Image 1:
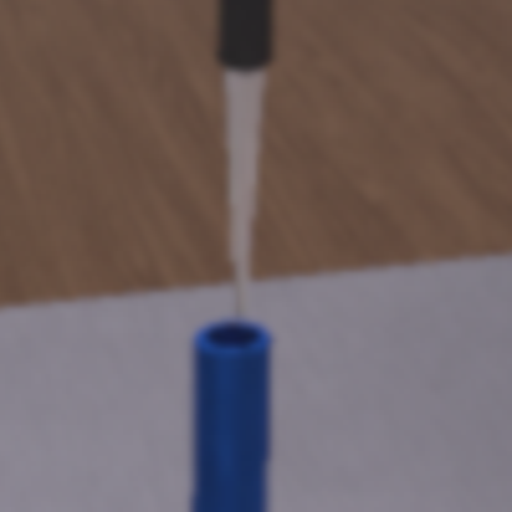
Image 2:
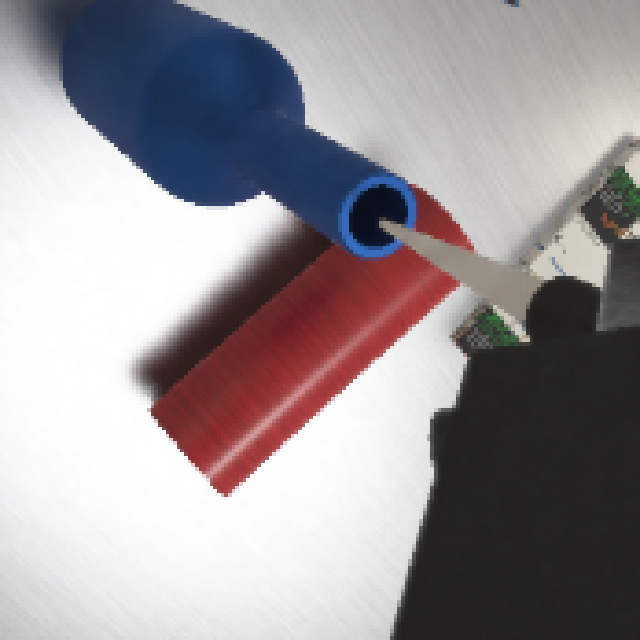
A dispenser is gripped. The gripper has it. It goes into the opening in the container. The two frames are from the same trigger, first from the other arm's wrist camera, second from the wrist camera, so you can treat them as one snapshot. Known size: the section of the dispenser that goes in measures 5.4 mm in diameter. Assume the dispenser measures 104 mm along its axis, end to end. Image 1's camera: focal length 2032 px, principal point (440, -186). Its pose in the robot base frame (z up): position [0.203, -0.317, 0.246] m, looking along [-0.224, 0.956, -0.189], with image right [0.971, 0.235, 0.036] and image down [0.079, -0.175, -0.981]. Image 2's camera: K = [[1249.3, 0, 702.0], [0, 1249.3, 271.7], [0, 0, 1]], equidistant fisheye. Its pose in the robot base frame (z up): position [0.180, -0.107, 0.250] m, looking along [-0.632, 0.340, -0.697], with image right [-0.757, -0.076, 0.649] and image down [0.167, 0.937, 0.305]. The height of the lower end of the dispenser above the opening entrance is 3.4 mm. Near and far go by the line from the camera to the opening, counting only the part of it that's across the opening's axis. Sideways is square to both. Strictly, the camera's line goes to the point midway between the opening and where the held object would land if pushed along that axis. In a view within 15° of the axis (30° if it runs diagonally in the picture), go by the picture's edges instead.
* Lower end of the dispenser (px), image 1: (240, 315)
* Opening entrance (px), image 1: (232, 335)
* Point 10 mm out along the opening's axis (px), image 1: (234, 270)
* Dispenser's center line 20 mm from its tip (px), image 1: (242, 186)
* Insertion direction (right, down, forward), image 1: [-0.04, 0.98, 0.19]
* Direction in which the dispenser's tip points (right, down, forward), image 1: [-0.04, 0.97, 0.25]
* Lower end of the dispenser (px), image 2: (382, 223)
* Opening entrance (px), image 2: (378, 216)
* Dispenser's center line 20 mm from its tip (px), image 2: (462, 264)
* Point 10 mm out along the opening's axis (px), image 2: (416, 240)
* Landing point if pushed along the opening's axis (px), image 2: (370, 215)
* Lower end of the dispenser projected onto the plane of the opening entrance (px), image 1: (240, 338)
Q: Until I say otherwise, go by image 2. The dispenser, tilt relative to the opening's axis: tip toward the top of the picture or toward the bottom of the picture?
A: Down
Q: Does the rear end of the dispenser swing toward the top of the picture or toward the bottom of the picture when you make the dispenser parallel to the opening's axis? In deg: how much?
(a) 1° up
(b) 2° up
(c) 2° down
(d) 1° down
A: c
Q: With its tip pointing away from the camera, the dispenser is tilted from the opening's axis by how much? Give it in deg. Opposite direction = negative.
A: +3
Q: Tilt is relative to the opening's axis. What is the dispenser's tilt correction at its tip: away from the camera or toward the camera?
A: The tip needs 3° toward the camera.
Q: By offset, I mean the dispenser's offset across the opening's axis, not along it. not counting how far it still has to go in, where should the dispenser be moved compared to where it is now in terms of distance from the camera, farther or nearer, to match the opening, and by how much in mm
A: farther, 1 mm
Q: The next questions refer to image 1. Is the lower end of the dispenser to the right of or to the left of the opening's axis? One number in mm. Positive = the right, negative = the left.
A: +1
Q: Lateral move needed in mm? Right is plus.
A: -1 mm
